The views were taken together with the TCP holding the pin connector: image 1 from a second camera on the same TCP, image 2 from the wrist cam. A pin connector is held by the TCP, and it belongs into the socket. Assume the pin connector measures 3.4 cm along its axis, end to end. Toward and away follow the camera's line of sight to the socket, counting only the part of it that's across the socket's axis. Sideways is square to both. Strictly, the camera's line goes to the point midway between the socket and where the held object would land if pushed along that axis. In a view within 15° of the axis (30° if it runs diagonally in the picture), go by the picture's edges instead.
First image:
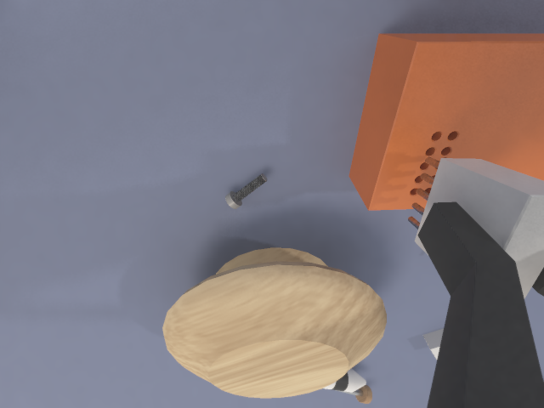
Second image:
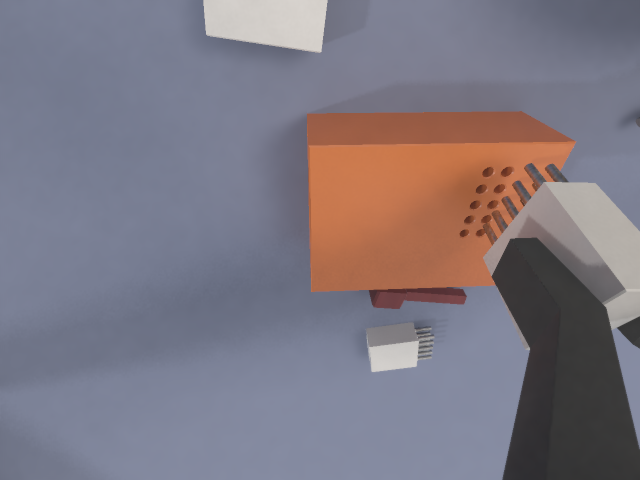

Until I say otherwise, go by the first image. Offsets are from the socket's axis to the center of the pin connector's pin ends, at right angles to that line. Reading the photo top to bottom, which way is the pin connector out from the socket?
Toward the bottom

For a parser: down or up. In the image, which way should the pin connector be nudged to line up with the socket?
up

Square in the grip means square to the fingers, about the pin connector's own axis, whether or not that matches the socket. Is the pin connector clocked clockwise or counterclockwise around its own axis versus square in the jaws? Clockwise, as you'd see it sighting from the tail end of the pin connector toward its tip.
Clockwise

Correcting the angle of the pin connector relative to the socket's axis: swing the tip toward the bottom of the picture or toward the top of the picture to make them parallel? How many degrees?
Up, 9 deg

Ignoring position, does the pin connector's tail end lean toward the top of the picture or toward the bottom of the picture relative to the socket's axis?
Up

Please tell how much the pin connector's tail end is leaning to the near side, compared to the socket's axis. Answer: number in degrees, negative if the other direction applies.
7
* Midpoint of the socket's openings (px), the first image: x=432, y=166
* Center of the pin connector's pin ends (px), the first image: x=426, y=191
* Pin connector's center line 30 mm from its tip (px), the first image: x=509, y=244
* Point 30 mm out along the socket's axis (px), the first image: x=502, y=228
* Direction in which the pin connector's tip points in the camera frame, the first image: [-0.06, -0.43, 0.90]
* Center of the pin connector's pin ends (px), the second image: x=514, y=199
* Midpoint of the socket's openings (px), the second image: x=484, y=205
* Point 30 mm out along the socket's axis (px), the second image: x=551, y=284
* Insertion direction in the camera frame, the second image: [-0.05, -0.64, 0.77]
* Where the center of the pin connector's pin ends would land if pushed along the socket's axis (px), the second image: x=503, y=187
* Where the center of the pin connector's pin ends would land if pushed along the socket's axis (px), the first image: x=417, y=181
